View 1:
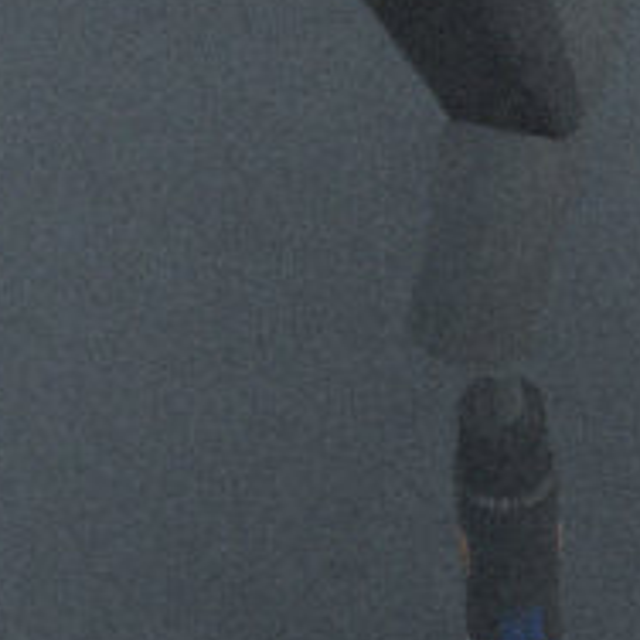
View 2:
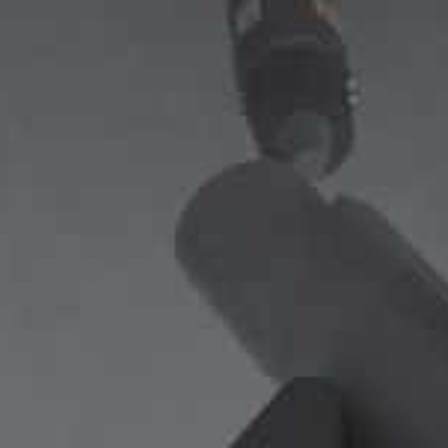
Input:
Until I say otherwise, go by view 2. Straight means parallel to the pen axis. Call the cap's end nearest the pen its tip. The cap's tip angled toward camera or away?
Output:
toward

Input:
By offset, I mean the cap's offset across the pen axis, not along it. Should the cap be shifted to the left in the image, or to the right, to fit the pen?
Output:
It should be shifted to the right.

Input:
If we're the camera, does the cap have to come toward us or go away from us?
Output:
away from us

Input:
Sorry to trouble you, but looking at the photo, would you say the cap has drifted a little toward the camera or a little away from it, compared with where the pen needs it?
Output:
toward

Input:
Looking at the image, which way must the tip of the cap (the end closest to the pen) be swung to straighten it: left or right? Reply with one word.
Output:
right
